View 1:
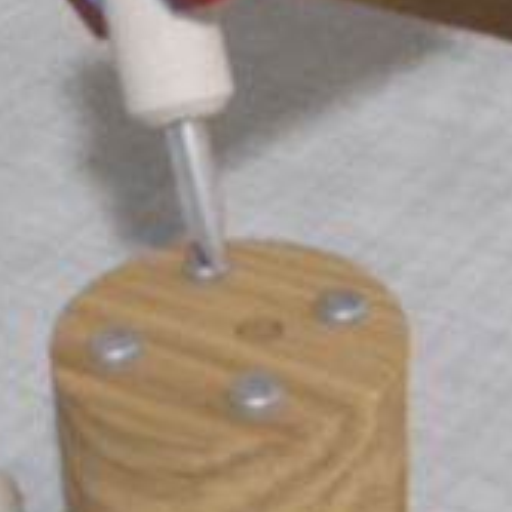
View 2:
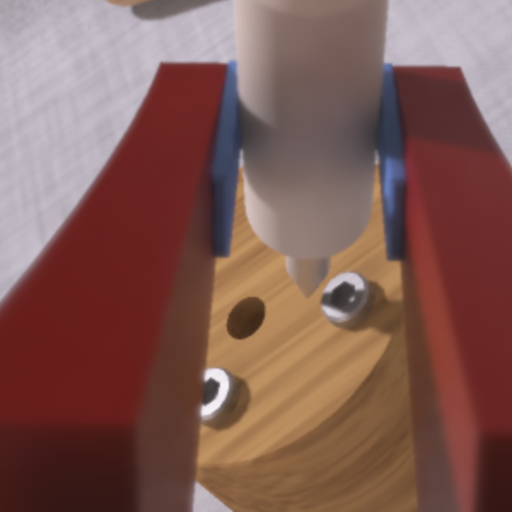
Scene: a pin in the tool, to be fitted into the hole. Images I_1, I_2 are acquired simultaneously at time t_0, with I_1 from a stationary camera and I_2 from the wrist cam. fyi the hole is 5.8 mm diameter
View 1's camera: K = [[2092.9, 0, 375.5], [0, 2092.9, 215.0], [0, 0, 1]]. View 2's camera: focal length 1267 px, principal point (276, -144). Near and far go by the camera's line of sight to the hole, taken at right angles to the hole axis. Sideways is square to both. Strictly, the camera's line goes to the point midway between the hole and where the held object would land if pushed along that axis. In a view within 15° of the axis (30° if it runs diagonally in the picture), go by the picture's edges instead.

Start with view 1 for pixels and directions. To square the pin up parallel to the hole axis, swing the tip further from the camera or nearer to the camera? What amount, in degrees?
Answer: further, 29°
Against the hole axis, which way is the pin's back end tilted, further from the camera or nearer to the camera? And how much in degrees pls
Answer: further, 29°
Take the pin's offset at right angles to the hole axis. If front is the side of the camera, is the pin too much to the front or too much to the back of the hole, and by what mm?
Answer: Too much to the back, 9.1 mm.
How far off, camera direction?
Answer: 9.1 mm too far from the camera.
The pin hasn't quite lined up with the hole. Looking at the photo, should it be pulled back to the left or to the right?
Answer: It should be pulled back to the right.
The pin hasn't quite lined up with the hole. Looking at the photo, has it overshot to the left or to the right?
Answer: It has overshot to the left.
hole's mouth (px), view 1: (259, 329)
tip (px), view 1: (219, 275)
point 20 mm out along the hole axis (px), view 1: (254, 190)
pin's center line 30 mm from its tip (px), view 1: (166, 42)
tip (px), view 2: (307, 295)
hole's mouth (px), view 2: (246, 317)
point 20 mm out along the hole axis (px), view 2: (157, 231)
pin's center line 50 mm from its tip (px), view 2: (310, 46)
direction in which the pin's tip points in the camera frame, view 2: [0.01, 0.71, 0.70]
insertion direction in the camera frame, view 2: [0.51, 0.69, 0.51]
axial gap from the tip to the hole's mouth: 2.2 mm
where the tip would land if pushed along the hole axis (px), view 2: (316, 304)
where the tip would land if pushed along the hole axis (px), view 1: (220, 290)
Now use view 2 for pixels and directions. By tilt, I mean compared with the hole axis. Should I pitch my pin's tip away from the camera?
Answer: No.
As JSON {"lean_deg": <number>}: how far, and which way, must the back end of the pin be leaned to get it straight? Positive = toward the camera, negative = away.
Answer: {"lean_deg": -26}
